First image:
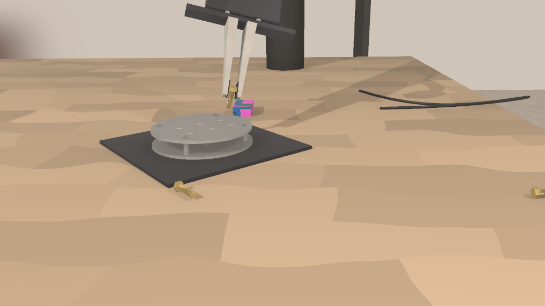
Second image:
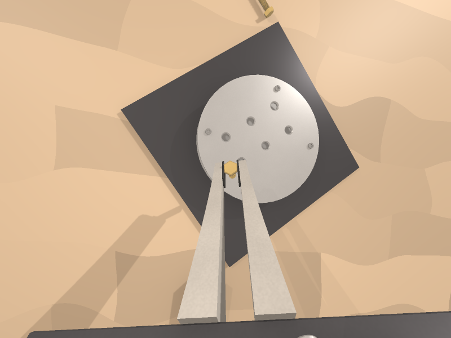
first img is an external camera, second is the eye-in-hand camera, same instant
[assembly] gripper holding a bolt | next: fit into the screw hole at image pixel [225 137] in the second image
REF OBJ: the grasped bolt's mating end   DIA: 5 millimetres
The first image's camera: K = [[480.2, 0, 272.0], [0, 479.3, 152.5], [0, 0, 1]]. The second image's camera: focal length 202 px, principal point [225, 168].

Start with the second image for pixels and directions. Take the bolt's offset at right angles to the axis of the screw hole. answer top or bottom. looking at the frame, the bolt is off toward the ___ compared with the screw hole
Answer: bottom
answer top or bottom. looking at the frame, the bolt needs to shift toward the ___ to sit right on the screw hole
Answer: top
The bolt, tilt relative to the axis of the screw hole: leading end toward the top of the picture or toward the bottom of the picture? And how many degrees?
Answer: down, 12°
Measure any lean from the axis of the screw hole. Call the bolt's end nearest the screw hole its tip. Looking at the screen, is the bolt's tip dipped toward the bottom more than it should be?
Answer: Yes
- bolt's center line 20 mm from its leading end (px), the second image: [230, 169]
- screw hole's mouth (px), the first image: [230, 125]
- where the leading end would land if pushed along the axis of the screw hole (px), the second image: [229, 174]
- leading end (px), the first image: [227, 108]
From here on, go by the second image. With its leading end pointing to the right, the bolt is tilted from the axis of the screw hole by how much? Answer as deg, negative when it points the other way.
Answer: 15
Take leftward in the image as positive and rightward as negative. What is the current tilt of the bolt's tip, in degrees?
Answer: -15°
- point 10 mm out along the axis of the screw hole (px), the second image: [228, 135]
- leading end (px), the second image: [232, 175]
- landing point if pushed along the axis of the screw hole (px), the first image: [228, 118]
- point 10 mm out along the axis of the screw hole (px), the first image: [230, 115]
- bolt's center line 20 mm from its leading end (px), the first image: [232, 91]
